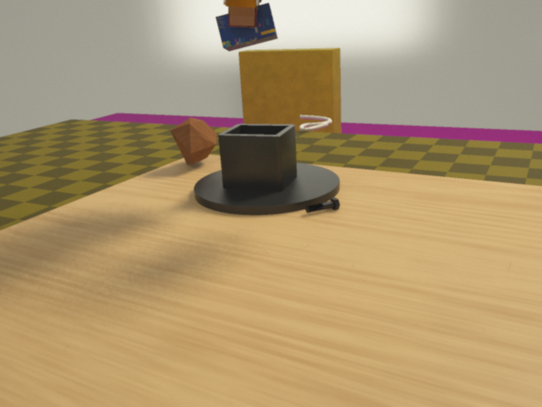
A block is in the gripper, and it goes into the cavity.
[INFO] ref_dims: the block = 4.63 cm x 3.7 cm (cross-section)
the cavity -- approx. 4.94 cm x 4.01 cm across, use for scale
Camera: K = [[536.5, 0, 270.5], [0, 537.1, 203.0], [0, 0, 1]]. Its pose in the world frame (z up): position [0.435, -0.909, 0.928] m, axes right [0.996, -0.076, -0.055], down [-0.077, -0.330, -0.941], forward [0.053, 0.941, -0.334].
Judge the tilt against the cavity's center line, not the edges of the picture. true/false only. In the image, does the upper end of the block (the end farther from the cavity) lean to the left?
true

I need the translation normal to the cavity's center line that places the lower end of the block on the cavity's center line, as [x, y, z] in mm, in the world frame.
[0.2, -0.1, 0.0]

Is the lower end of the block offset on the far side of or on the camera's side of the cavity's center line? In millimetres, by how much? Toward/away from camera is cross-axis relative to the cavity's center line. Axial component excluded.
Hard to tell from this view: somewhere between 7.0 mm to the camera's side and 12.0 mm to the far side. I'd look again from closer, or from another side.

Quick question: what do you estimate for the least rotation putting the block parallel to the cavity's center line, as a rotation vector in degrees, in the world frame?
[9, 10, 0]

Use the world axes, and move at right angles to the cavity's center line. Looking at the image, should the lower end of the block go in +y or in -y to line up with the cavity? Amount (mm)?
Can't tell exactly from this view: probably between 13.0 mm -y and 6.0 mm +y. I'd look again from closer, or from another side.

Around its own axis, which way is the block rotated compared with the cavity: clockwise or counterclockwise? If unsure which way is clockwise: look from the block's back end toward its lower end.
counterclockwise

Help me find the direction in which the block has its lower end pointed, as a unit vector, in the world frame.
[0.17, -0.16, -0.97]

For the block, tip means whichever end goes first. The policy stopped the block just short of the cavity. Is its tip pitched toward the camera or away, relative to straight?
Its tip is pitched toward the camera.

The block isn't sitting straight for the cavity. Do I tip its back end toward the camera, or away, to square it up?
Toward

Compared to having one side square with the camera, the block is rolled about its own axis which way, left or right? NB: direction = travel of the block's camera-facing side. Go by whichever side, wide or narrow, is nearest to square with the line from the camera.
left

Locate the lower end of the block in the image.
[251, 43]

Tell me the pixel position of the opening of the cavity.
[257, 129]

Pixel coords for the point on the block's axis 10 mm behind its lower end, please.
[248, 31]

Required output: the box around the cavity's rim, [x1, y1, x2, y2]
[223, 124, 289, 135]

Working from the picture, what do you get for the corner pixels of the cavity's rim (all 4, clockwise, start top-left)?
[223, 133], [240, 124], [289, 125], [275, 135]

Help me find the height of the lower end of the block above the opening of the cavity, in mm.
75.7 mm

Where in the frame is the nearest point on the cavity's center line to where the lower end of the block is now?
[251, 43]

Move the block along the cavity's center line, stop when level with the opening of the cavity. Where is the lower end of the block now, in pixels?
[257, 129]
